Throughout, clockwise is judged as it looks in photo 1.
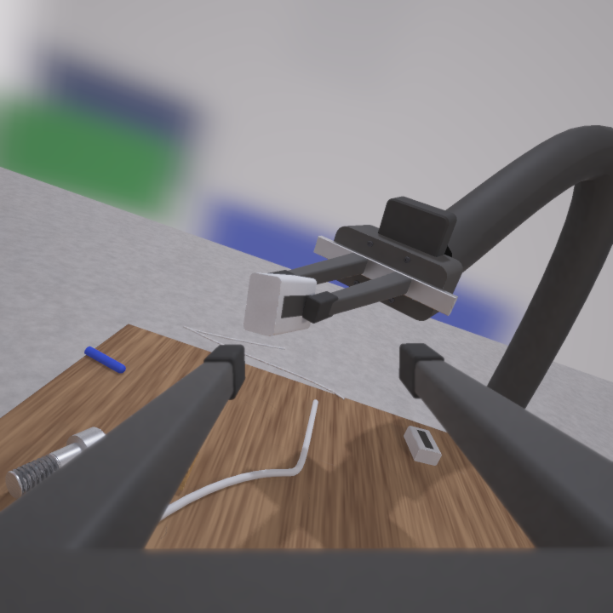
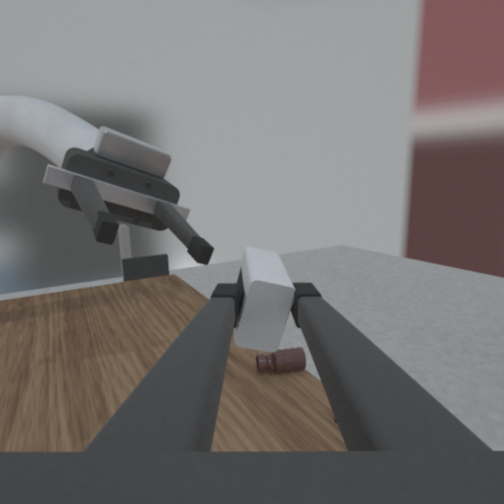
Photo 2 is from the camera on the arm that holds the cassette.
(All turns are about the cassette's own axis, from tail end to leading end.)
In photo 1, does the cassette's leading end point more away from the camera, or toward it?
toward

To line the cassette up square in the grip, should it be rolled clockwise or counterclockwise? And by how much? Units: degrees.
15 deg clockwise

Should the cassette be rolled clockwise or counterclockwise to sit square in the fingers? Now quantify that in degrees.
15 deg clockwise

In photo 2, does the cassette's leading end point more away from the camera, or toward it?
away
